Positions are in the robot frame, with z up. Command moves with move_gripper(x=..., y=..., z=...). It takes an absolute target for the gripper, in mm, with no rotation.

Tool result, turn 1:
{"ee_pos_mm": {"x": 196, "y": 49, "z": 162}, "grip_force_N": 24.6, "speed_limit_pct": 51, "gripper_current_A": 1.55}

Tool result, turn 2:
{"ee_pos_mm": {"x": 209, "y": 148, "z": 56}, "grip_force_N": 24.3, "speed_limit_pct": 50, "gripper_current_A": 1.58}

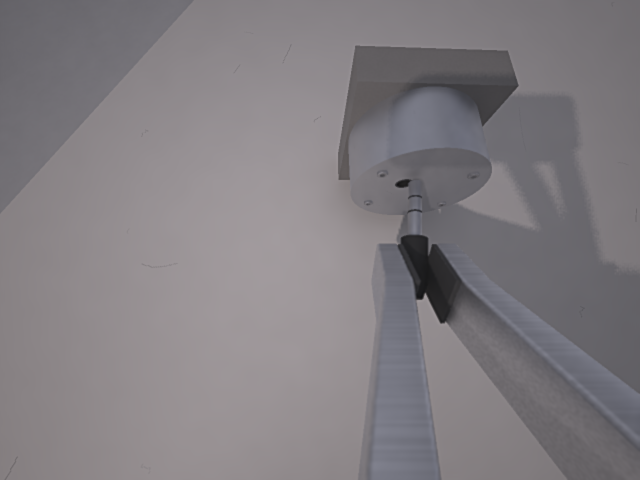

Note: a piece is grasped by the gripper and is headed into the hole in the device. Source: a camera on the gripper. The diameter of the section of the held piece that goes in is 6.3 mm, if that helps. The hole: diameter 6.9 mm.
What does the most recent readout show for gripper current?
1.58 A
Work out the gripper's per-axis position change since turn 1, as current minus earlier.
{"x": 13, "y": 99, "z": -106}
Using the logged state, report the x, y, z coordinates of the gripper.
{"x": 209, "y": 148, "z": 56}
